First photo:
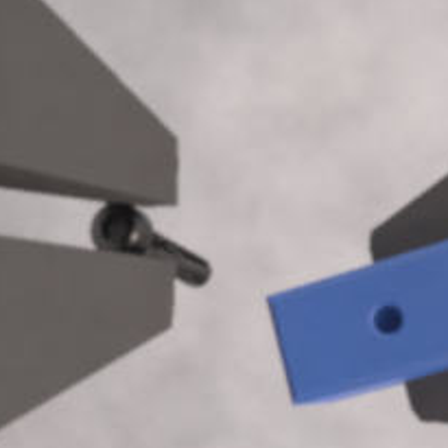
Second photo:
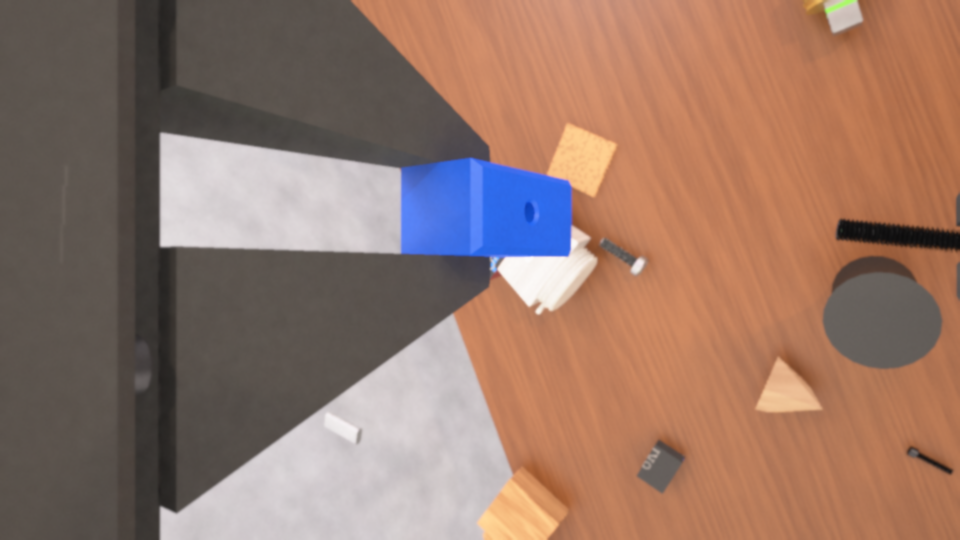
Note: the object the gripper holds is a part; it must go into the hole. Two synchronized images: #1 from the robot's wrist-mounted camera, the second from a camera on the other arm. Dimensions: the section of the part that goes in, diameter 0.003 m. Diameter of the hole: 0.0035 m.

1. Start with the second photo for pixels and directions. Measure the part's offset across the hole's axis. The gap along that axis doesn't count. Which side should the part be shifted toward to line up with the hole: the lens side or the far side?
the lens side
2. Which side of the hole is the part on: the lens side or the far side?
the far side
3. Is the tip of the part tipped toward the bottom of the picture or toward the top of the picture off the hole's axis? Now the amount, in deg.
9° up
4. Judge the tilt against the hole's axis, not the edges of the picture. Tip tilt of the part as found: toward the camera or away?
As found, the tip is tilted 4° away from the camera.
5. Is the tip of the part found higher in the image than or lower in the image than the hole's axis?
lower
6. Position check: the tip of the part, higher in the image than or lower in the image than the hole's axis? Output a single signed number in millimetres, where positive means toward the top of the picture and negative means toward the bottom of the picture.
-5
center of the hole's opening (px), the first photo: (386, 320)
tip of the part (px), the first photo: (197, 273)
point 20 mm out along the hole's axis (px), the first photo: (331, 315)
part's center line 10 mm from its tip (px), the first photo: (151, 247)
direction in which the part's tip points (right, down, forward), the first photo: [0.46, 0.17, 0.87]
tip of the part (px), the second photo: (838, 229)
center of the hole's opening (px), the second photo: (531, 212)
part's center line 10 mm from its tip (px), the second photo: (934, 238)
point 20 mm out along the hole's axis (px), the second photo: (645, 204)
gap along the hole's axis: 44 mm
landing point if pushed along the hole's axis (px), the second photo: (543, 238)
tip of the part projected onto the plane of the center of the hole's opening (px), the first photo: (348, 293)
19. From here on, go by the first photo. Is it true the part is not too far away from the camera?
No
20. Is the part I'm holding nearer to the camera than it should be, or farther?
It's farther than it should be.
